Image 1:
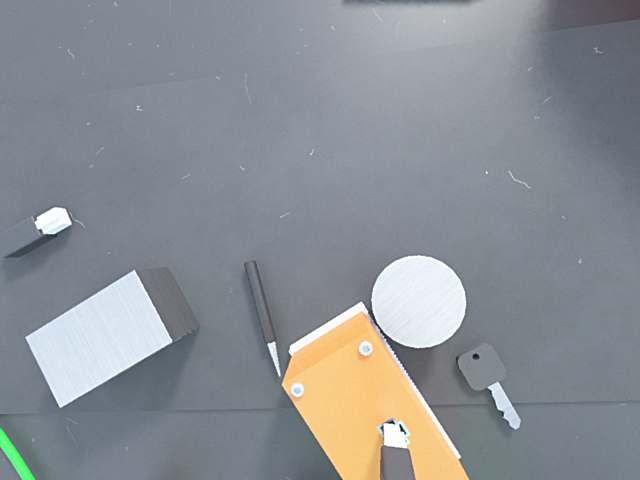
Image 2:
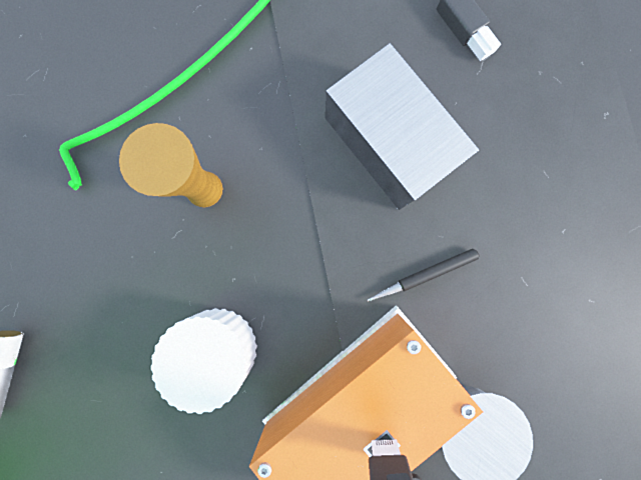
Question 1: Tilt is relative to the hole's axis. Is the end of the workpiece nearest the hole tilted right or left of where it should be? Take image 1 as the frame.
right

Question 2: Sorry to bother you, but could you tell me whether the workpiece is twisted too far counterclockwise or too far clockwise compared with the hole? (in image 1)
Clockwise

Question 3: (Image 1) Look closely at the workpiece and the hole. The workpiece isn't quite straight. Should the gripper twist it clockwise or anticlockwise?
anticlockwise

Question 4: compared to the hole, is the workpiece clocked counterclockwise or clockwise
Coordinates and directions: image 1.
clockwise

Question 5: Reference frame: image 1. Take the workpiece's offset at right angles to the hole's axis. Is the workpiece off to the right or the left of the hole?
It's off to the left.

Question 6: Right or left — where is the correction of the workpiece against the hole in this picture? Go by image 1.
Right

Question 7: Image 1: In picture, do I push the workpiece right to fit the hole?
Yes

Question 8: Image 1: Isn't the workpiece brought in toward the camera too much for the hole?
Yes

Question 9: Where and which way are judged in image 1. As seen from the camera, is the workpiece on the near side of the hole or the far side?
near

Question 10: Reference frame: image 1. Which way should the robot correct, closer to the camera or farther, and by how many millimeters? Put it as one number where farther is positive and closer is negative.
+1.5 mm
